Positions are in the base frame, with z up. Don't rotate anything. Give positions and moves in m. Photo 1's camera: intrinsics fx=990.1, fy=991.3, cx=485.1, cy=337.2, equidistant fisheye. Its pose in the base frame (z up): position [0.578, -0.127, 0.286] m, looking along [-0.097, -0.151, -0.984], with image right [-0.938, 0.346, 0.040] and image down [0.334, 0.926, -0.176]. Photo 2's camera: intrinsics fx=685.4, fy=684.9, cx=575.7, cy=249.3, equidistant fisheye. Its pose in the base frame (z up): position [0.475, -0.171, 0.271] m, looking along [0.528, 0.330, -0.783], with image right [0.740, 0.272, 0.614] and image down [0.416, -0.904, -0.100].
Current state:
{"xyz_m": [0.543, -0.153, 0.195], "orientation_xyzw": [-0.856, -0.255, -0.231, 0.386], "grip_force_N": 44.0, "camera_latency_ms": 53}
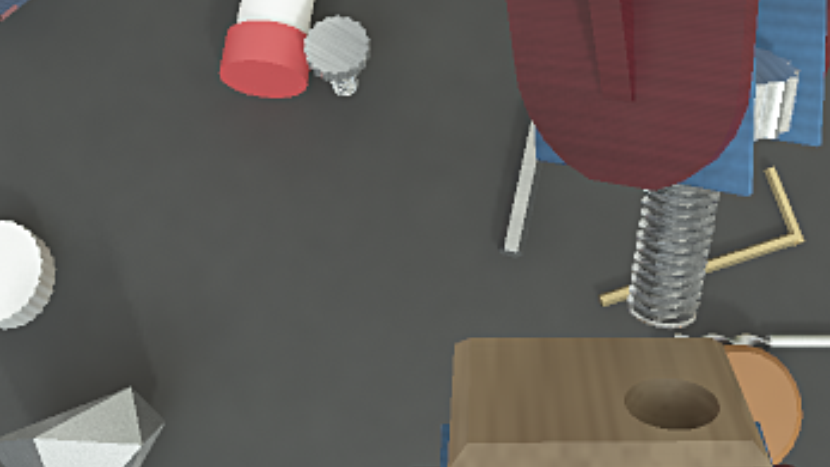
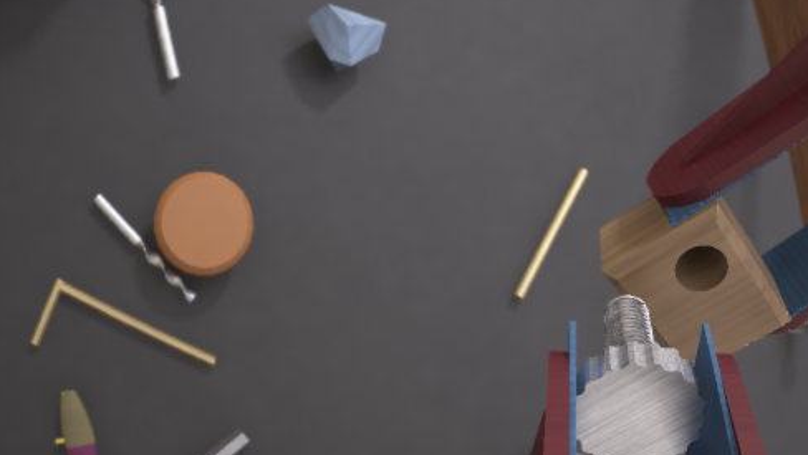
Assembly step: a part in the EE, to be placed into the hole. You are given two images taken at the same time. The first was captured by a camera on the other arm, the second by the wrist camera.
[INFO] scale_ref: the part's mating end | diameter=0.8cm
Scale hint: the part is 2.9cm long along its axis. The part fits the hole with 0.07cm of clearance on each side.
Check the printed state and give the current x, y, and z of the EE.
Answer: [0.543, -0.153, 0.195]
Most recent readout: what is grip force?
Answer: 44.0 N
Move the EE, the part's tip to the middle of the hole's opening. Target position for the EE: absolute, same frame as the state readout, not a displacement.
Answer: [0.548, -0.143, 0.205]
